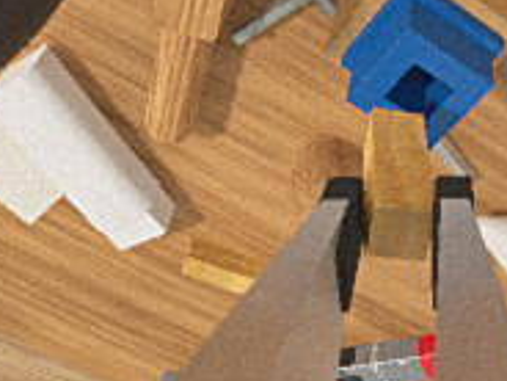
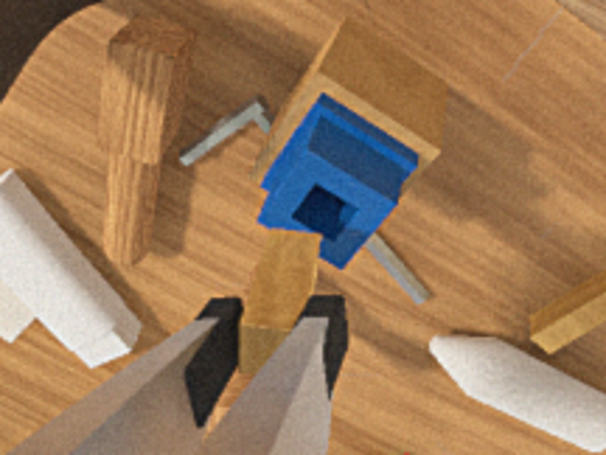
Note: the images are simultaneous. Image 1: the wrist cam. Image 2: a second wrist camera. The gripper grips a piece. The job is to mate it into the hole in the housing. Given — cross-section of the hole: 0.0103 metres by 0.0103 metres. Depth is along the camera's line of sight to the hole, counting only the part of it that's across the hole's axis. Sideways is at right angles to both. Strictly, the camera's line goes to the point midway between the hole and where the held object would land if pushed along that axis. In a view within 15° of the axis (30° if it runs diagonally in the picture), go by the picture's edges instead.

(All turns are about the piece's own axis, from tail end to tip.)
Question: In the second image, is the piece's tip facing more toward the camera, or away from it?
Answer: Away
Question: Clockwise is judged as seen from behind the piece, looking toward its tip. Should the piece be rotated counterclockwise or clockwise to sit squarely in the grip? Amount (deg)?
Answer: 13 degrees counterclockwise
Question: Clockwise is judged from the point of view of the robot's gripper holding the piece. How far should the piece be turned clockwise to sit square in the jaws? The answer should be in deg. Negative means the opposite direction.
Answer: -13
